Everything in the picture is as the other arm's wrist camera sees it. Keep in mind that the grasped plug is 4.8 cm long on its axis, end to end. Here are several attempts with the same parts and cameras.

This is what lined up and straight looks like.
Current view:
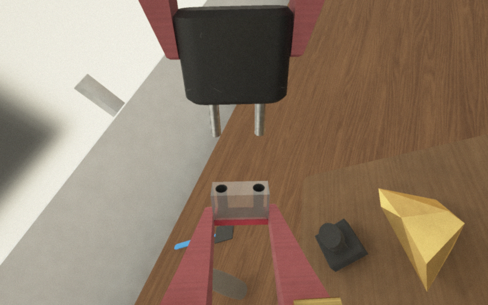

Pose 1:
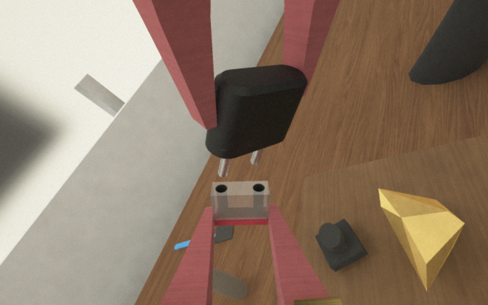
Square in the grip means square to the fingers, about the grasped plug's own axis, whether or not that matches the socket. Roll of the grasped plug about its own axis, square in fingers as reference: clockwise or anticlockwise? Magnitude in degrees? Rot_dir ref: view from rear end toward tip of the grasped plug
0 degrees
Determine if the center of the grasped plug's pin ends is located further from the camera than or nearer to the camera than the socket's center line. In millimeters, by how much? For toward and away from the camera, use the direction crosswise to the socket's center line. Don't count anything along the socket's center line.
Nearer, 0.1 mm

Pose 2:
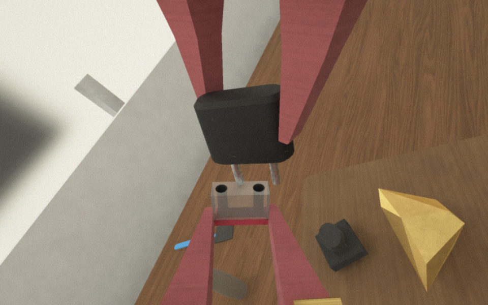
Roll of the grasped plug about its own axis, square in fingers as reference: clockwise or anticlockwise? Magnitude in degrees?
Anticlockwise, 25 degrees
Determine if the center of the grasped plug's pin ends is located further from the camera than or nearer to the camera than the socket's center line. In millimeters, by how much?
Further, 1.4 mm

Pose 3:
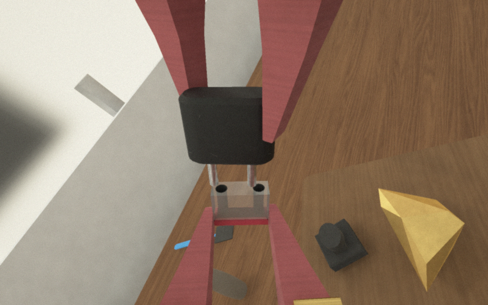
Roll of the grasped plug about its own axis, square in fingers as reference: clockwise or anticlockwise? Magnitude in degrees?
Anticlockwise, 30 degrees
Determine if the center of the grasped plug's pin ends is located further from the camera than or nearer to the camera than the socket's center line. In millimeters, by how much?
Further, 0.2 mm
